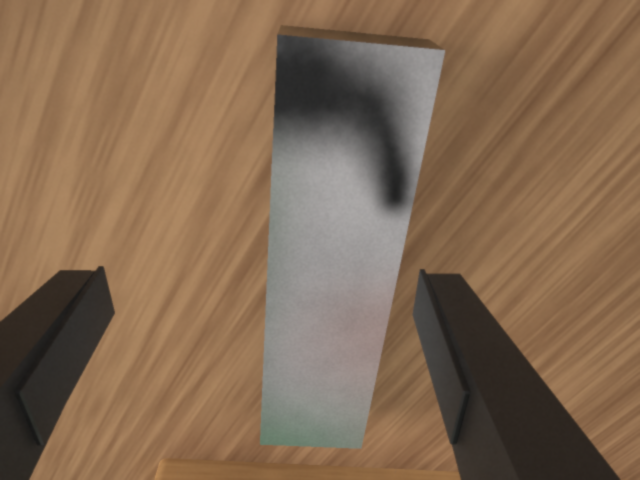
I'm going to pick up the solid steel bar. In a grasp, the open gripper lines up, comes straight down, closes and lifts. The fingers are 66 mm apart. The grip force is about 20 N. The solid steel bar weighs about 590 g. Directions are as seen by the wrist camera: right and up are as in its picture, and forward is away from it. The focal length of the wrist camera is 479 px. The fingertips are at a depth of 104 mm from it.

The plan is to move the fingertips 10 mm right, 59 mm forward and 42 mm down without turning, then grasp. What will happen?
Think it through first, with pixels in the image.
Open fingertips: (217, 397) and (411, 397)
Their height above the table: 11 mm
Way in: clear.
The fingers overlap it by 4 mm from their tips.
Width at the pads: 36 mm
Once gripped, the pads press on it head-on.
Weight: about 590 g
Center of mass: (329, 278), 46 mm horizontally from the middle of where it's gripped
That's more twist than the pads can resist.
Answer: It swings in the fingers, since they grip too far from its center of mass.
